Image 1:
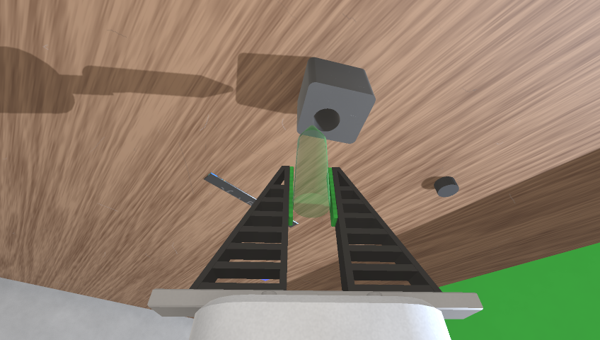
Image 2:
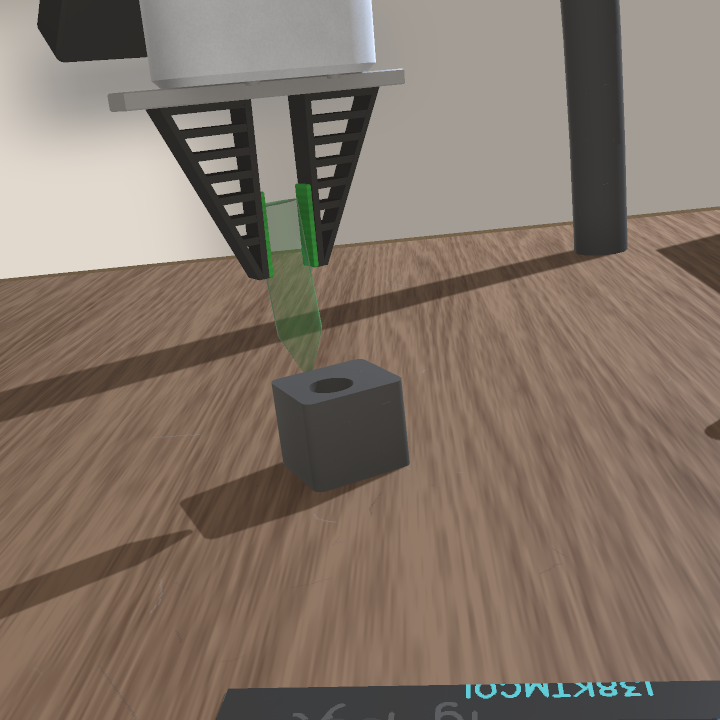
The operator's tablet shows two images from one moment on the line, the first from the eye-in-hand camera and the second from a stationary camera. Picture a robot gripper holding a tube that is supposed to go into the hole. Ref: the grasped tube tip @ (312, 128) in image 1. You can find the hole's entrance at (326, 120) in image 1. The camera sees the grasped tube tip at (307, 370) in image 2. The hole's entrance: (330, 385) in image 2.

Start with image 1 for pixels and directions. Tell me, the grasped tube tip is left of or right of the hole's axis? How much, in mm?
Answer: 10.1 mm left
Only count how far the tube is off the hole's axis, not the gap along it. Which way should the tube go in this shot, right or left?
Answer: It should go right.
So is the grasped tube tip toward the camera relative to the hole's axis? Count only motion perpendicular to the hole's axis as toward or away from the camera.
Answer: yes
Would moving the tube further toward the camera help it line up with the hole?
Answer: No
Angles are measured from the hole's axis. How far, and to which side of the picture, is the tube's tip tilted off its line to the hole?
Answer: 2° to the right
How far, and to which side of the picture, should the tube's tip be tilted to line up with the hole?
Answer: 2° to the left
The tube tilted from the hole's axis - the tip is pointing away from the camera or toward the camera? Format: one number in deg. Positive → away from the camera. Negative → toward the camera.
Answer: +4
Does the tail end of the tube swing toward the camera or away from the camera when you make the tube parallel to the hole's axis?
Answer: away
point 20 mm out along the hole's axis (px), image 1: (328, 138)
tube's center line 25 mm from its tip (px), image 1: (311, 150)
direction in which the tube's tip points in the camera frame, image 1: [0.05, -0.68, 0.73]
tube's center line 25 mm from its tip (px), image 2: (295, 311)
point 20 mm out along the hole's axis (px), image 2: (325, 339)
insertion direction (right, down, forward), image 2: [0.11, 0.95, 0.30]
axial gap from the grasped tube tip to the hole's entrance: 9.6 mm
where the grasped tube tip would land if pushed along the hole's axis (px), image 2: (310, 392)
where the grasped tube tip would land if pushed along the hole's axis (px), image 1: (311, 119)
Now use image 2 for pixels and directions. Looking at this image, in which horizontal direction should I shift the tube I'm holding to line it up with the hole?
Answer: To the right.
